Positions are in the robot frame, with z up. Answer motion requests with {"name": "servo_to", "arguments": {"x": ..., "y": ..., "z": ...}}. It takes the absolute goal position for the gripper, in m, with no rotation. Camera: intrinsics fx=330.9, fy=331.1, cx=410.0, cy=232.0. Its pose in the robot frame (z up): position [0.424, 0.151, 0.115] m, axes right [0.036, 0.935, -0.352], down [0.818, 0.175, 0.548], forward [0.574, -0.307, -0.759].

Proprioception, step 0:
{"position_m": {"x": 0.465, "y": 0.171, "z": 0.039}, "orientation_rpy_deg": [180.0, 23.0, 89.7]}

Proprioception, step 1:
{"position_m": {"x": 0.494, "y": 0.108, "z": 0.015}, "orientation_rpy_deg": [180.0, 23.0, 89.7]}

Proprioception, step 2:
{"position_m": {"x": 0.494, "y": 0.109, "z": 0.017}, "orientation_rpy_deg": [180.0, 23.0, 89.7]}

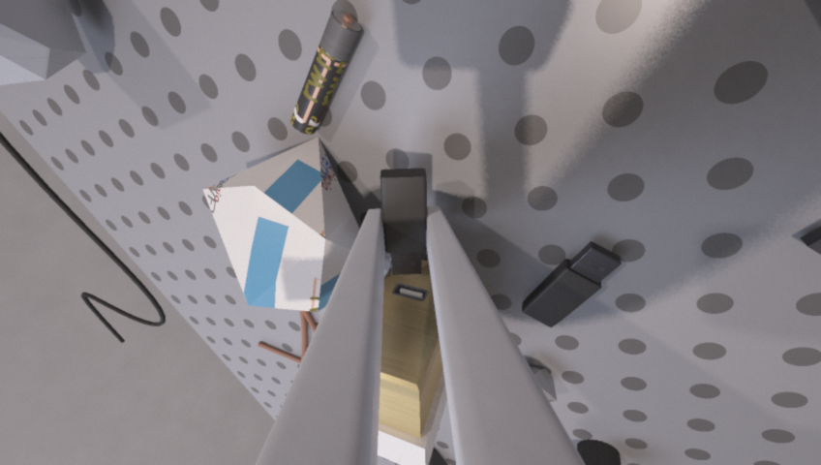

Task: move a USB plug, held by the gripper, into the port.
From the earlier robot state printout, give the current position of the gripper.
{"x": 0.494, "y": 0.109, "z": 0.017}
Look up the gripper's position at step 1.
{"x": 0.494, "y": 0.108, "z": 0.015}
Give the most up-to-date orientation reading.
[180.0, 23.0, 89.7]
